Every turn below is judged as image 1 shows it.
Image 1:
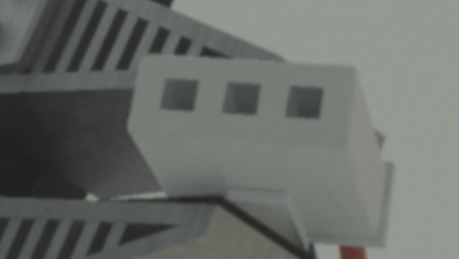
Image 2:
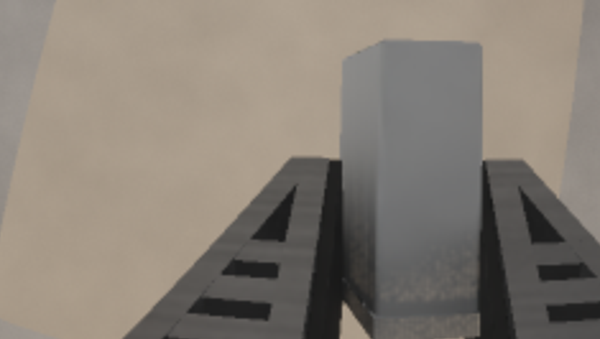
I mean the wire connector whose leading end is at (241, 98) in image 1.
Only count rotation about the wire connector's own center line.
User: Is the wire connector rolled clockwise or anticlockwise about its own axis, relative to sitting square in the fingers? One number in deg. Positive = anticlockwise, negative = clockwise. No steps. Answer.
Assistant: 12
